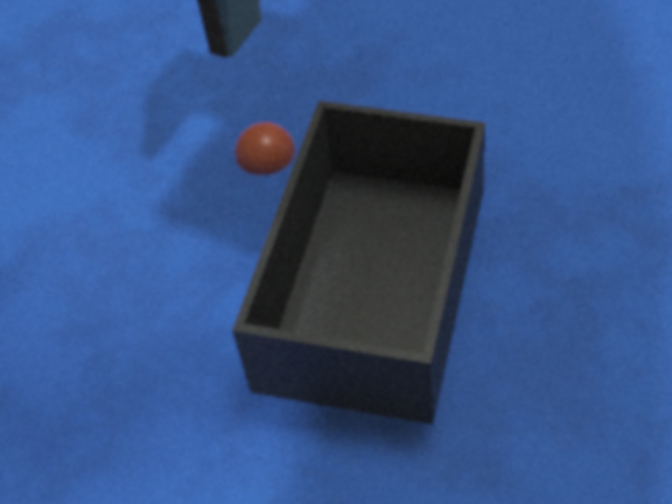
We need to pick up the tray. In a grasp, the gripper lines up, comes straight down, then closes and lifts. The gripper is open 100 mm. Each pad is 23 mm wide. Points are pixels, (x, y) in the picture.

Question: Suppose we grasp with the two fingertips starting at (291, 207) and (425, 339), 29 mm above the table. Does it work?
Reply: No.
